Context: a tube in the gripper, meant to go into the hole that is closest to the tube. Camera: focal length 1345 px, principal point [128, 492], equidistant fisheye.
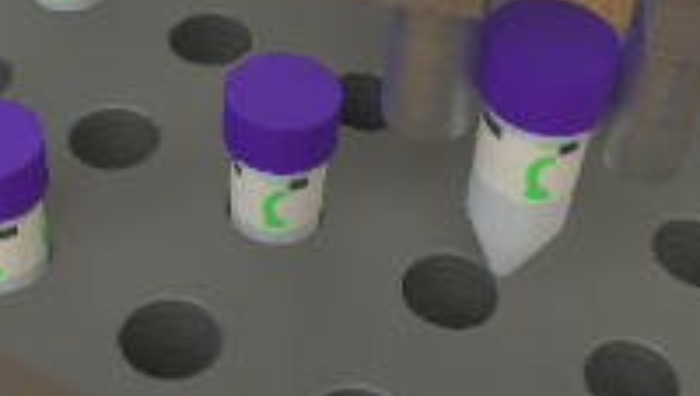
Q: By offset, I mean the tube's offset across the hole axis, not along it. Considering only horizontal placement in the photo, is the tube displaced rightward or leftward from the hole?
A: It's displaced rightward.
